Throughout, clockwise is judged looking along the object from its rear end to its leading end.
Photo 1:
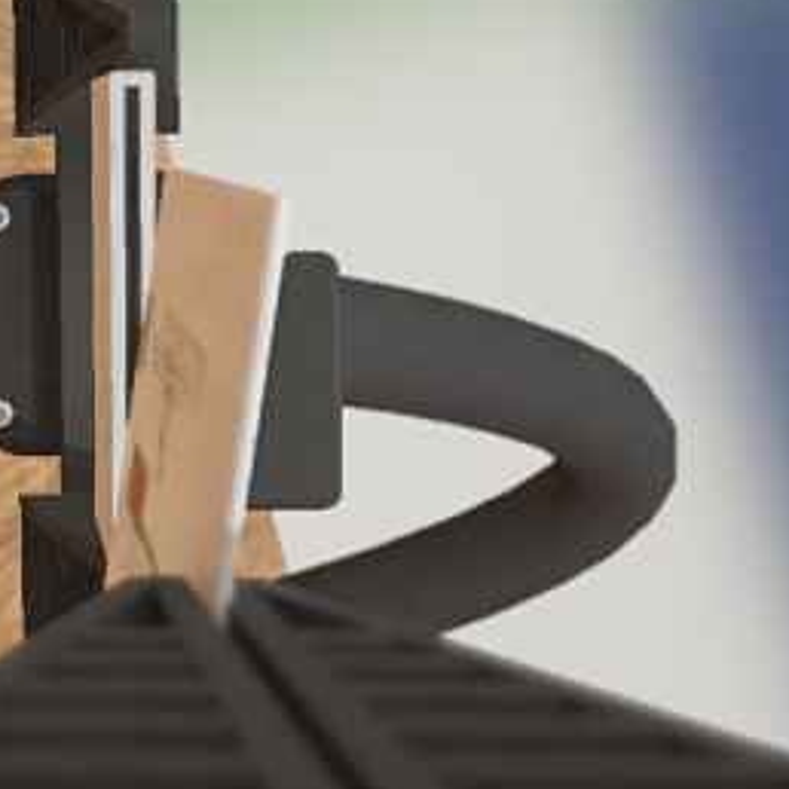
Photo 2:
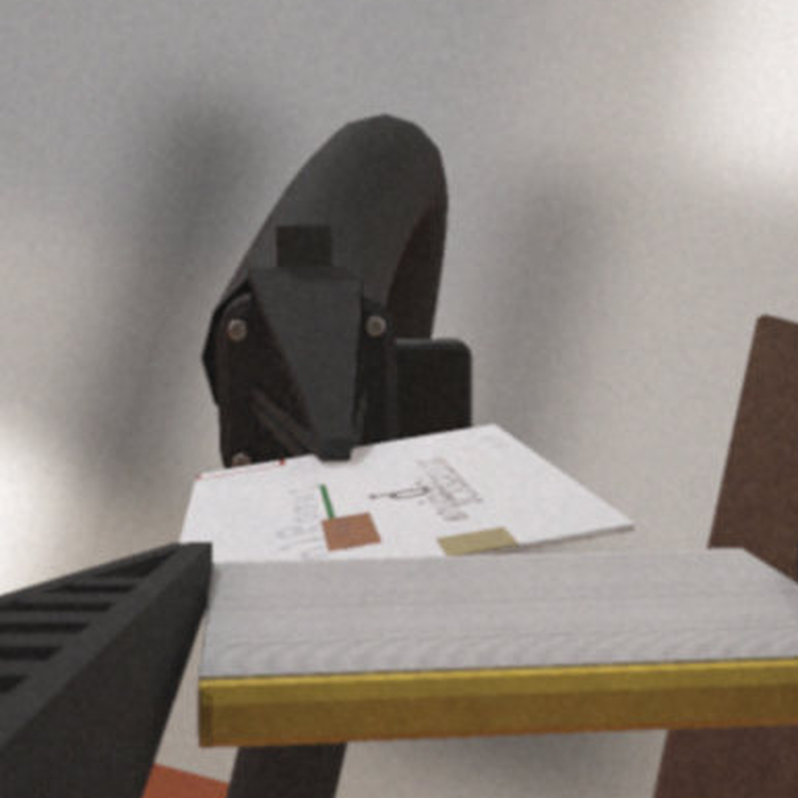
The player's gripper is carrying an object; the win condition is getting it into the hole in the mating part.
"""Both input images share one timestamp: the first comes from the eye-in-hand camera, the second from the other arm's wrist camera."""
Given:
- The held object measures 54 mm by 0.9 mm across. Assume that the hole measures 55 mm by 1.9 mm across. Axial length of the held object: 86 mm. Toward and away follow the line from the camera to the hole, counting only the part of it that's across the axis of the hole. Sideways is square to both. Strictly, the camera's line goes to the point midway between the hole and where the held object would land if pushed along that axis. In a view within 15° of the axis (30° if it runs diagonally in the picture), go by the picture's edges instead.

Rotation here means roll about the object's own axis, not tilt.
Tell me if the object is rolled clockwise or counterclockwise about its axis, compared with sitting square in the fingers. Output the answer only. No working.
clockwise
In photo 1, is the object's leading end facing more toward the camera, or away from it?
away
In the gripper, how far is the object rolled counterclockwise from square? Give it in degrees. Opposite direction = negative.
-7
